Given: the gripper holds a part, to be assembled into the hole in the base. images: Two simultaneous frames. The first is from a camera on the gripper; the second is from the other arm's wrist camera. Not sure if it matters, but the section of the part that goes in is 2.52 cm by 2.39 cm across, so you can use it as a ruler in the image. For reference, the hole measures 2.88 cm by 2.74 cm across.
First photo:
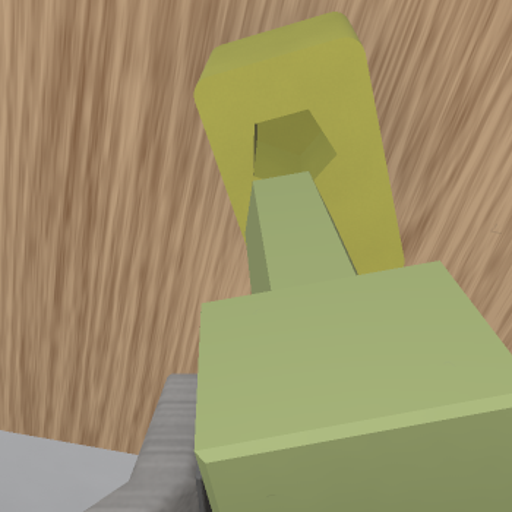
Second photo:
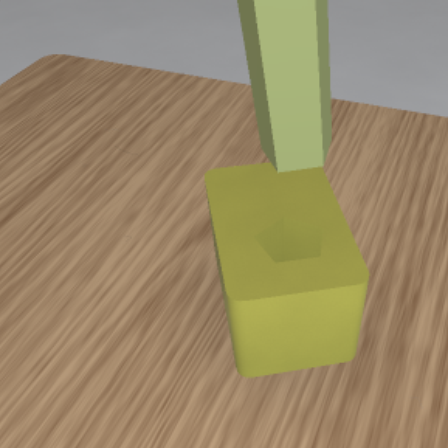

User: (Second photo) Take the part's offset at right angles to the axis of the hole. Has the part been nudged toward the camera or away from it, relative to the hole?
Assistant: Away from it
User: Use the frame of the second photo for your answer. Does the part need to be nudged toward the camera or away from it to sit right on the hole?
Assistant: Toward it
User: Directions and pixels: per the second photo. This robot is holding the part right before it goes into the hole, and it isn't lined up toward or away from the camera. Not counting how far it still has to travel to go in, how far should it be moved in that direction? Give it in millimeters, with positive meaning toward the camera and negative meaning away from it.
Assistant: +4.1 mm
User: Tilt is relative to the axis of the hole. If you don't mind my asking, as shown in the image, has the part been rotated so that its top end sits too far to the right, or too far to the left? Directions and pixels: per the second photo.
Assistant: Its top end sits 5.9° too far to the left.
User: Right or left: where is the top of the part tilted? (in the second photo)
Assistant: left
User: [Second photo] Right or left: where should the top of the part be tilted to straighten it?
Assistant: right
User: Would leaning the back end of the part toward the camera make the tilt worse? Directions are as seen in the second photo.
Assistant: Yes
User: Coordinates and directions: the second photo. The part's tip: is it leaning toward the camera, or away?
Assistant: away
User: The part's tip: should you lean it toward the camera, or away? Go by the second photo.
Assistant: toward
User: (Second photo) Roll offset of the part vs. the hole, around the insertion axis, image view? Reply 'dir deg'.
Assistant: cw 7.1
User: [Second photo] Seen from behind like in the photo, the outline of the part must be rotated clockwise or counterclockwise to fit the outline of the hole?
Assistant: counterclockwise
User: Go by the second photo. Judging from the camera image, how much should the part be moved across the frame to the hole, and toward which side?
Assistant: 1.9 mm toward the left
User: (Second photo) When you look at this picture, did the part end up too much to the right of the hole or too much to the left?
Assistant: right
